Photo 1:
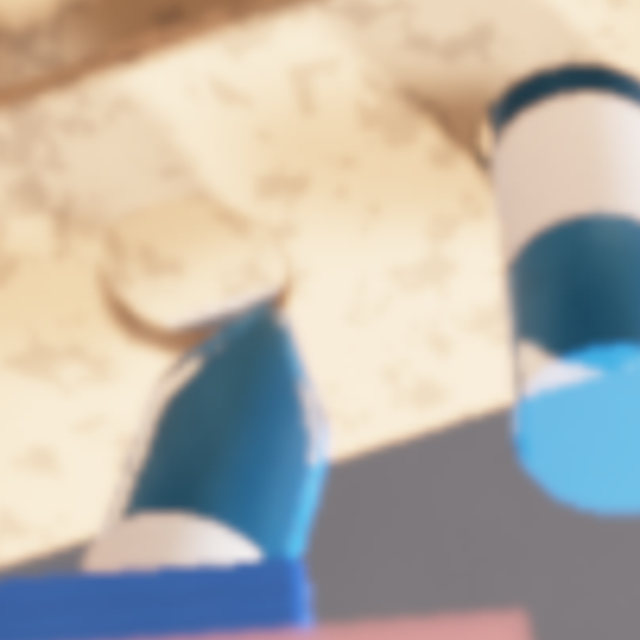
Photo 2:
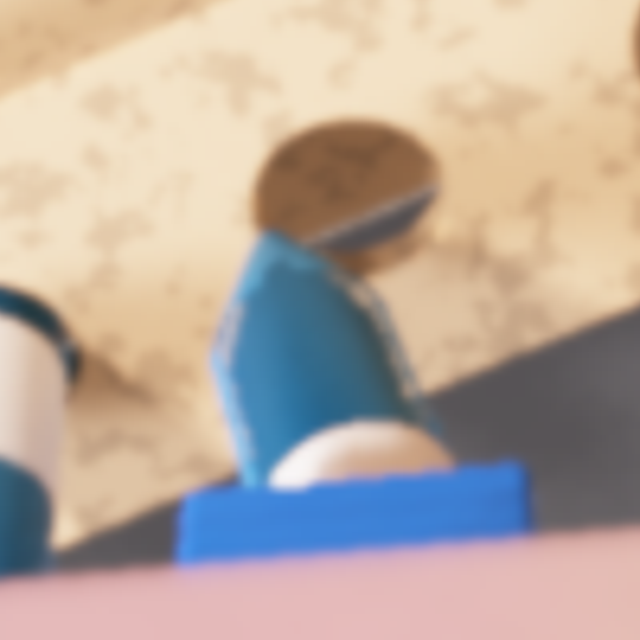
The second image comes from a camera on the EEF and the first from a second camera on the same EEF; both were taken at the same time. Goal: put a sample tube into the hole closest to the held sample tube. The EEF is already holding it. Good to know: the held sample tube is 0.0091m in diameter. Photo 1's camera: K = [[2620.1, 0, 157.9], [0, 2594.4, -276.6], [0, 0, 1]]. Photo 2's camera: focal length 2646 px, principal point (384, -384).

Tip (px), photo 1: (271, 321)
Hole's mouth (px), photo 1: (191, 282)
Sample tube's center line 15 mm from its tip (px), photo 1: (207, 517)
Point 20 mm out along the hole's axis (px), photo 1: (166, 540)
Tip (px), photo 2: (269, 249)
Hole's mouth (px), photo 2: (350, 202)
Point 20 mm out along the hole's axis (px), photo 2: (375, 462)
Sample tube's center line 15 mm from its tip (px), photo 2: (334, 436)
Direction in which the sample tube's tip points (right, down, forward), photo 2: [-0.24, -0.36, 0.90]
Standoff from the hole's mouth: 3.4 mm
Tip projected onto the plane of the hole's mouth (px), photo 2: (267, 209)
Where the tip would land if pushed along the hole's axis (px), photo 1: (273, 281)

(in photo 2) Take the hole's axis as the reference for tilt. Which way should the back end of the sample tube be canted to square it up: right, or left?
It should be canted left.

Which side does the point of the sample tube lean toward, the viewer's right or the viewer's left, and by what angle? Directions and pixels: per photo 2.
The viewer's left, 10°

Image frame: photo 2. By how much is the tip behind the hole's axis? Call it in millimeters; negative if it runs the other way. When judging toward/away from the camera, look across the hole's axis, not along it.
0.0

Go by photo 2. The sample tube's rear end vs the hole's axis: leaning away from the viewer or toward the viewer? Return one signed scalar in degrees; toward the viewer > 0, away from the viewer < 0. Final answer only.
1
